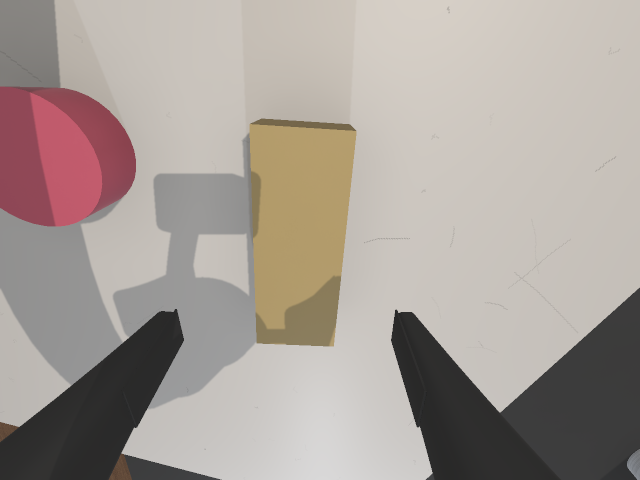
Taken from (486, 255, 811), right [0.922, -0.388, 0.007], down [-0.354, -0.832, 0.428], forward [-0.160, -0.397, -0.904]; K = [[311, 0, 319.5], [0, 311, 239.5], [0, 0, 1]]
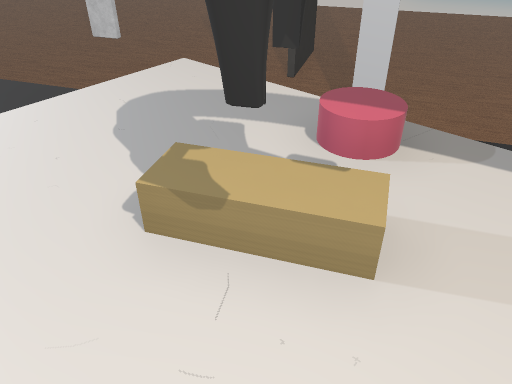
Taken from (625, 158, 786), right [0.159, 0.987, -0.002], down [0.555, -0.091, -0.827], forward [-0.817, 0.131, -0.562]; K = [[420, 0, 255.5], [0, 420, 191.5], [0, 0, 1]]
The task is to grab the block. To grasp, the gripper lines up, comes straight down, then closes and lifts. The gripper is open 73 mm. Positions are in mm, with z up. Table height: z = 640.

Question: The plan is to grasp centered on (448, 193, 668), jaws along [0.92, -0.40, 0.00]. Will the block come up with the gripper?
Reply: Yes
